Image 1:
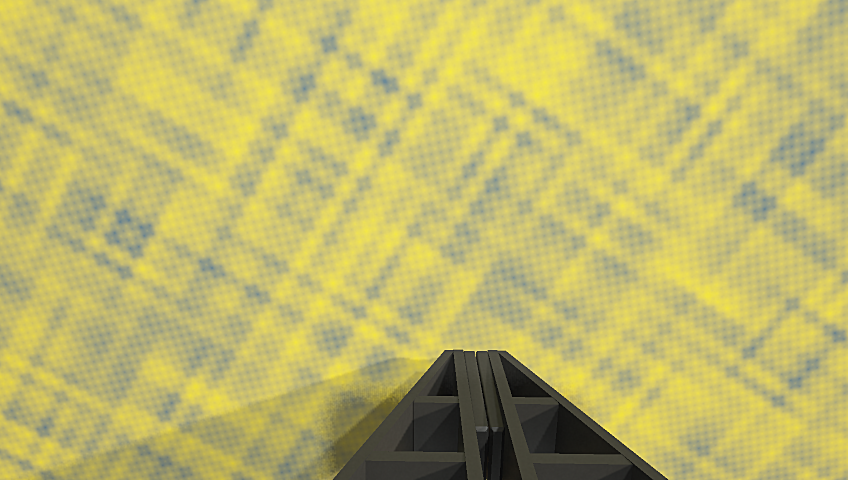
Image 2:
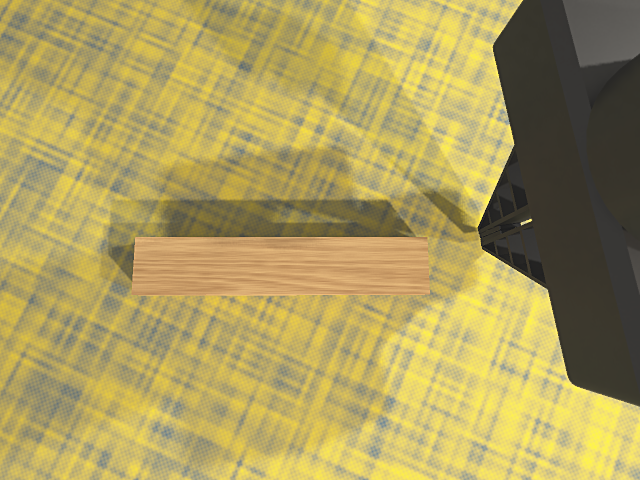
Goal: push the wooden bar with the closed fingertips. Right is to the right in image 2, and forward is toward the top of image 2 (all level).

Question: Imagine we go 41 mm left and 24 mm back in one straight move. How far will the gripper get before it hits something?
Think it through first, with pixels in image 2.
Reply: Path of the gripper's tip: (489, 236) to (417, 281)
Height above the table: 7 mm to 7 mm
After 34 mm, a finger hits the wooden bar at (428, 250).
Answer: About 34 mm
